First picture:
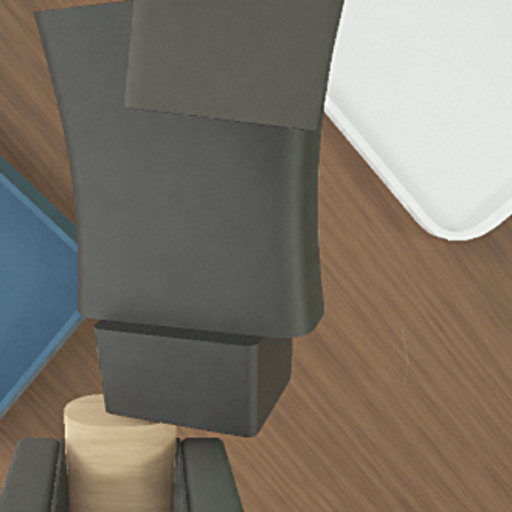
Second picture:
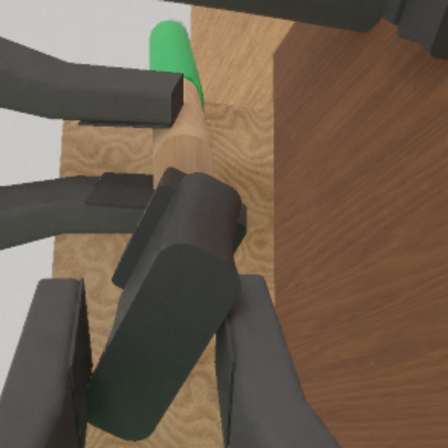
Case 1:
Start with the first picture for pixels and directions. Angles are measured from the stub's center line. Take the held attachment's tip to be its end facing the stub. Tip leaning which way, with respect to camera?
Away from the camera.
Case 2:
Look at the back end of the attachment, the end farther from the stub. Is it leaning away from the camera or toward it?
Toward it
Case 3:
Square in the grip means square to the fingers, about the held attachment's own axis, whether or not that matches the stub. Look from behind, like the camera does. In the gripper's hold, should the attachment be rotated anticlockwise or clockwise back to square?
It should be rotated anticlockwise by 27 degrees.
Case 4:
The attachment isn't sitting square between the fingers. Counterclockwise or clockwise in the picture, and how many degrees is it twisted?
Clockwise, 27°
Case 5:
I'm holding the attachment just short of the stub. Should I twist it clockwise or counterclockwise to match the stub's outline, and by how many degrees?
Counterclockwise, 27 degrees.
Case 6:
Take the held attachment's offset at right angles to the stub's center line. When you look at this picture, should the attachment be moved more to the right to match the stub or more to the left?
left
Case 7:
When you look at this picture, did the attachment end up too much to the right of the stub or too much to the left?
right
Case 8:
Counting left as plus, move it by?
13.8 mm
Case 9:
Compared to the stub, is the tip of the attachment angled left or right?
Right.
